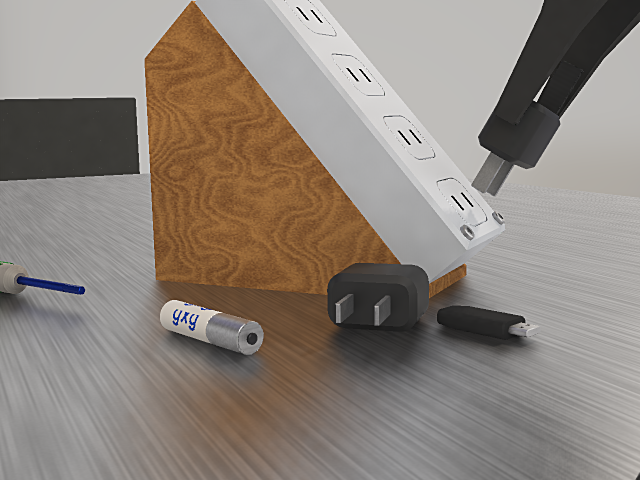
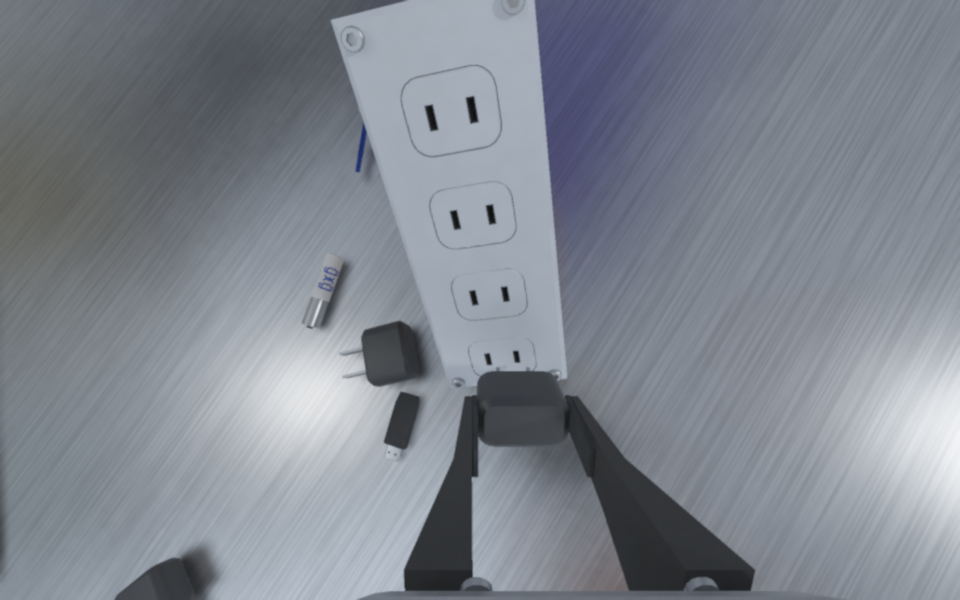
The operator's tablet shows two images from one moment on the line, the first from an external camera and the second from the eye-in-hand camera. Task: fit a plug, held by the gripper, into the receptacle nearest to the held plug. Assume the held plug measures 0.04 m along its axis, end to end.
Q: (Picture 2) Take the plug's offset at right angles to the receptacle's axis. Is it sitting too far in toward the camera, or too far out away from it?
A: Too far out away from it

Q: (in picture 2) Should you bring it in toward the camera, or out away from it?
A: In toward the camera

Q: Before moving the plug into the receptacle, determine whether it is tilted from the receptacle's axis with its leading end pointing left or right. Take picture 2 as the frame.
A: left

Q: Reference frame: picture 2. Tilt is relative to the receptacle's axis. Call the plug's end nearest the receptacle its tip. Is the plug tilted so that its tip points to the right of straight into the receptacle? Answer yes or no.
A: no

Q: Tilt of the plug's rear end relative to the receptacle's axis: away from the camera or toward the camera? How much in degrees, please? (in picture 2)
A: 21° toward

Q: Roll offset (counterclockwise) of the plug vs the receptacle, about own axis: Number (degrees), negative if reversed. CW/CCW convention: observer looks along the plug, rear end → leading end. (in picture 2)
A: -10

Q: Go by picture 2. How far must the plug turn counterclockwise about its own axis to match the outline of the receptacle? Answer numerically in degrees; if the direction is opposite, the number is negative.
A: 10
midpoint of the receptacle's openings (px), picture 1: (462, 201)
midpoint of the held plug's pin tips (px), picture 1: (483, 191)
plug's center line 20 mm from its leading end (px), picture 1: (509, 148)
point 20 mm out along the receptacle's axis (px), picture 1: (499, 169)
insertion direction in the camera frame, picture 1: [-0.66, 0.61, 0.44]
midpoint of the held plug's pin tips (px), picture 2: (512, 373)
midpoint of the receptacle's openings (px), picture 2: (502, 358)
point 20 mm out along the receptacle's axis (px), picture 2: (501, 392)
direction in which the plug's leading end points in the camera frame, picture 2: [0.00, -0.25, 0.97]
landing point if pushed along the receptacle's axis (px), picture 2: (512, 360)
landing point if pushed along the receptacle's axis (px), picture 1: (468, 203)

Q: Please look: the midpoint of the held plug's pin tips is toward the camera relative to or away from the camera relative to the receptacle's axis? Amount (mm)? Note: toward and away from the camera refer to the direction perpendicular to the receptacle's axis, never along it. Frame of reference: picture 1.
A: 3.9 mm away

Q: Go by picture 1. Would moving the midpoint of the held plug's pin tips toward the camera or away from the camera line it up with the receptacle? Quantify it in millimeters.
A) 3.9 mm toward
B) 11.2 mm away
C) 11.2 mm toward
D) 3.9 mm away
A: A
